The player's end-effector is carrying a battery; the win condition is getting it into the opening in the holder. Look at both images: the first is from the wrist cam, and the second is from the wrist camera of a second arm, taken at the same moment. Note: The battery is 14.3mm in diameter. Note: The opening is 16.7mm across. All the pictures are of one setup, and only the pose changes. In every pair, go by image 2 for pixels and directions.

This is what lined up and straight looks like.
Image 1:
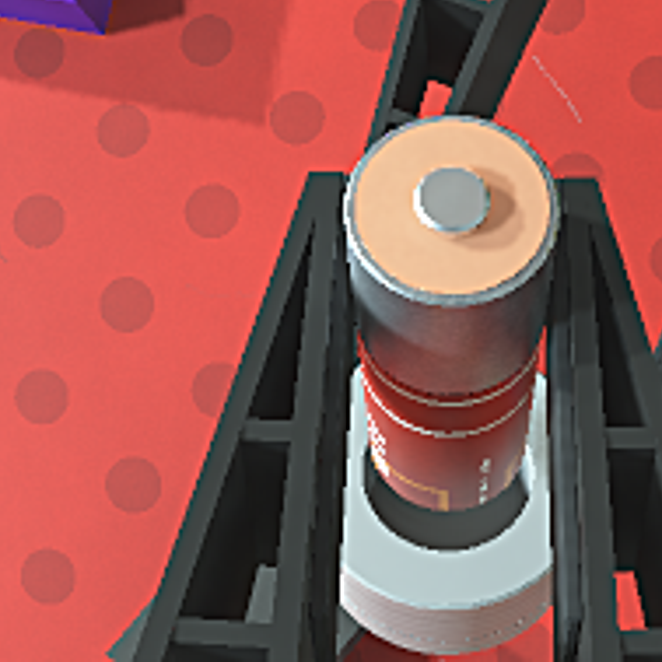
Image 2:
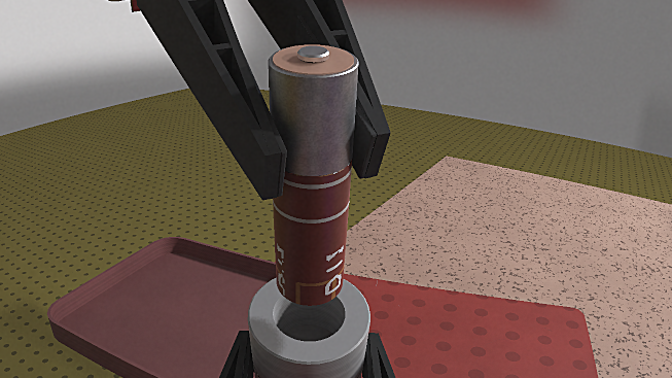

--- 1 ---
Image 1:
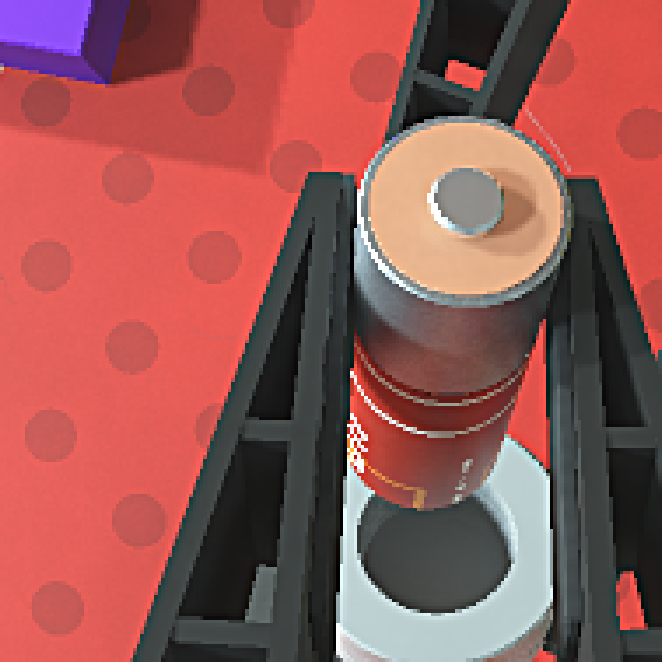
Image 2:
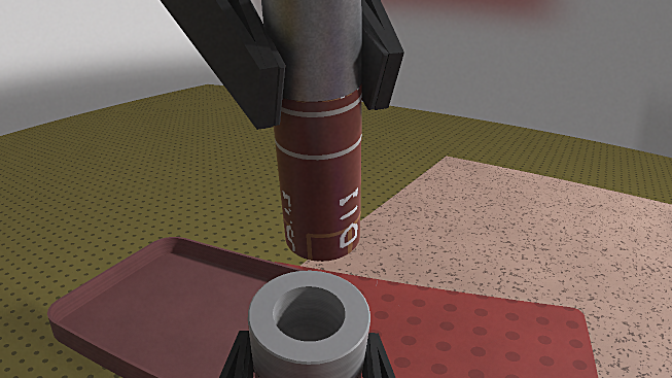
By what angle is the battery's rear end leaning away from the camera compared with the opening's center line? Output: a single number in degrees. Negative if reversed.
-1
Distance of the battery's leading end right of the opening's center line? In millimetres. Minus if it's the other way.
2
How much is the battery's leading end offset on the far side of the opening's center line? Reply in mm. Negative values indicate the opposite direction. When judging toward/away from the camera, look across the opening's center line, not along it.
-2
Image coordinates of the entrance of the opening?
[309, 312]

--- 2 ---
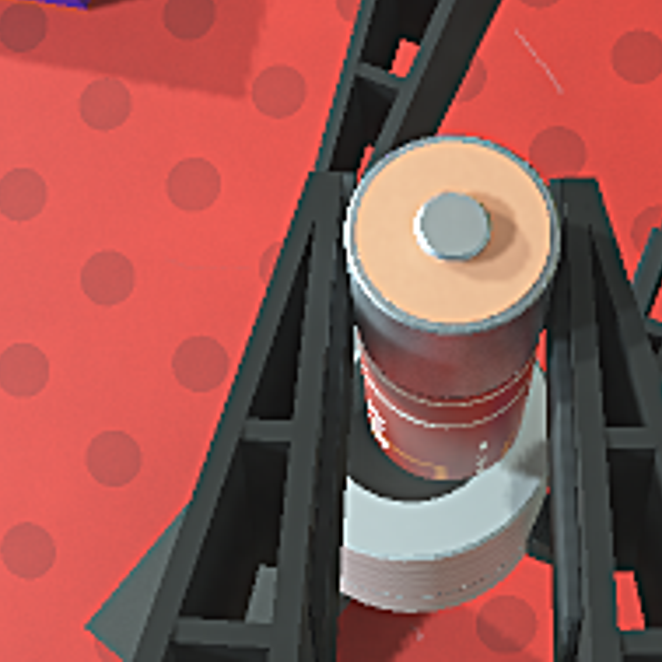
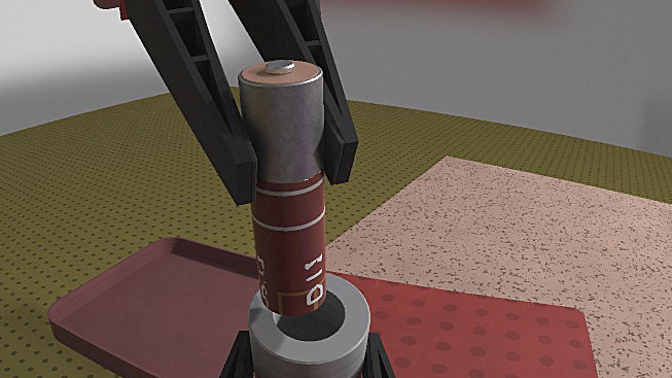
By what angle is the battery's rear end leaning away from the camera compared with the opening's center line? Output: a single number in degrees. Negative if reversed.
5
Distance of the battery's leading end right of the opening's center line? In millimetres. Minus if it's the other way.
-3
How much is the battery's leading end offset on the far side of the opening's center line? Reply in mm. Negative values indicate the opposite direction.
0
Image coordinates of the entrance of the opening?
[309, 312]

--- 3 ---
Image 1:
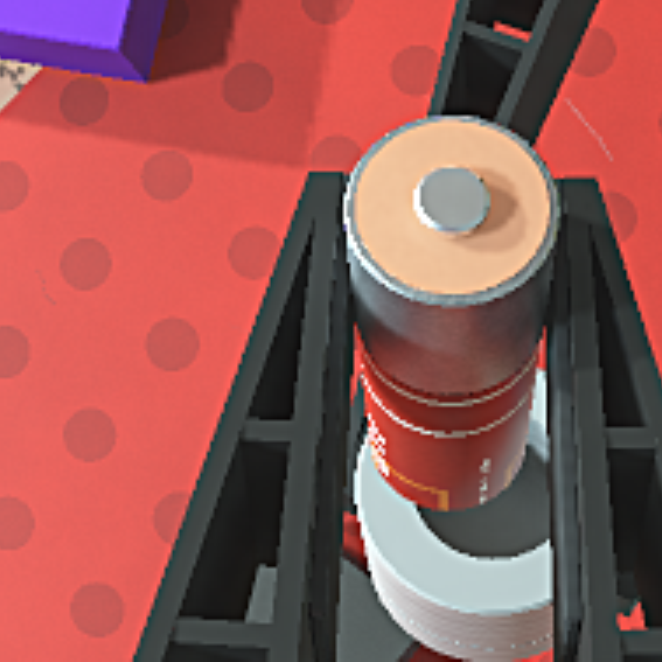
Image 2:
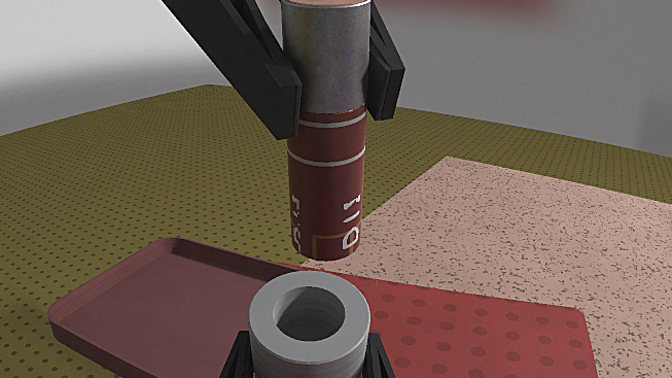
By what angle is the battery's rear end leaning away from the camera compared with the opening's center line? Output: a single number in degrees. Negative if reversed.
1
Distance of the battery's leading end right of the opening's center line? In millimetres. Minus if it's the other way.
3
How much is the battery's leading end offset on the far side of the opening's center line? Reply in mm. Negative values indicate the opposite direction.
4
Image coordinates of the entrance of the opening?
[309, 312]

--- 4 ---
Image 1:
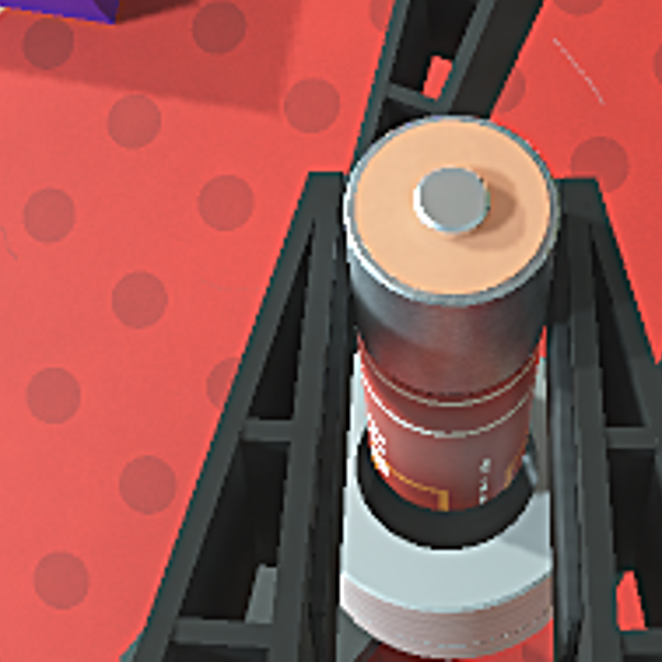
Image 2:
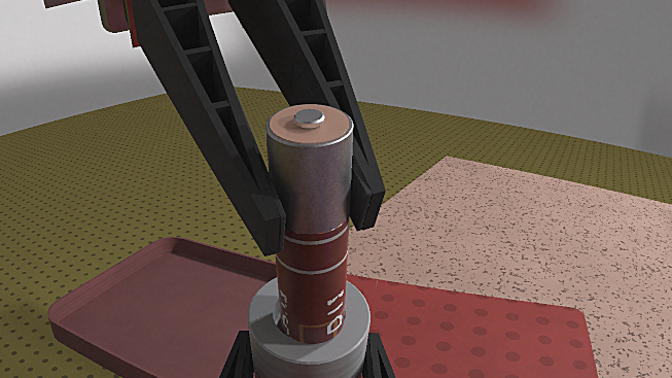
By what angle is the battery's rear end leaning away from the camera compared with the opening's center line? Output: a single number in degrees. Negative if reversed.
-1
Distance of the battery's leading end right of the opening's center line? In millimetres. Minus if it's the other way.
1
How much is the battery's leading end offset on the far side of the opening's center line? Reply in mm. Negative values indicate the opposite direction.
-2
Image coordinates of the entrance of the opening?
[309, 312]

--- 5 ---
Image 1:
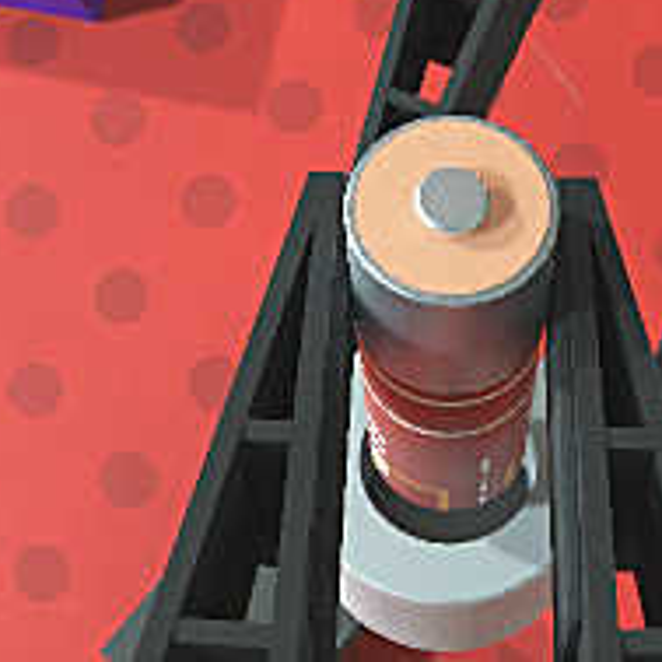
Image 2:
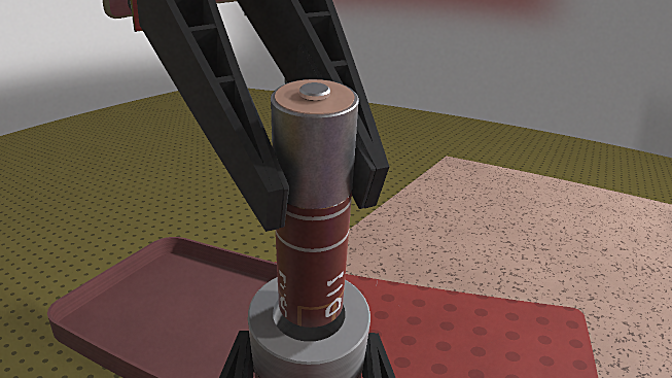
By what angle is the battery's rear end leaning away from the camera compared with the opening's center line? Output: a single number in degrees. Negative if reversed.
0
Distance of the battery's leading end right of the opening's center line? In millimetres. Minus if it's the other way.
0
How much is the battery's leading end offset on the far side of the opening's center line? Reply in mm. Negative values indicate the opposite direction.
-1
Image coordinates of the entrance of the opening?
[309, 312]
